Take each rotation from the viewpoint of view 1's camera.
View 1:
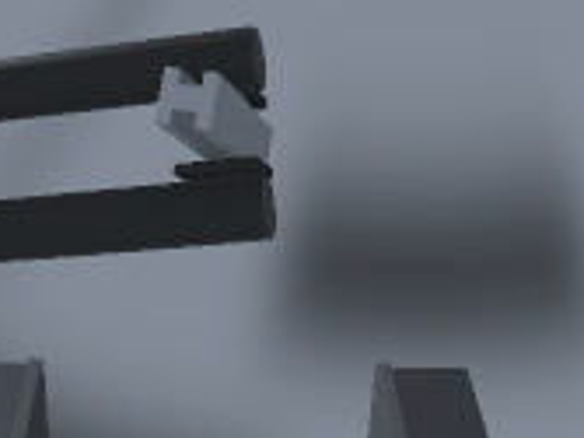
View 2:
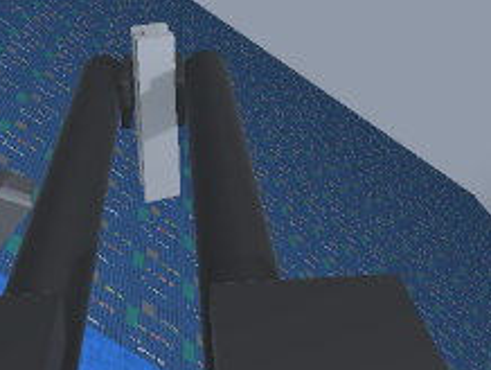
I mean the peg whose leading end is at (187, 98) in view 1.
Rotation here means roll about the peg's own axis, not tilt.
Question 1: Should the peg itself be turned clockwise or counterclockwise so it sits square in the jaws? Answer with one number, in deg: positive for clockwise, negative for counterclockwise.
-14
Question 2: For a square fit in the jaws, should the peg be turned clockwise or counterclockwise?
Counterclockwise
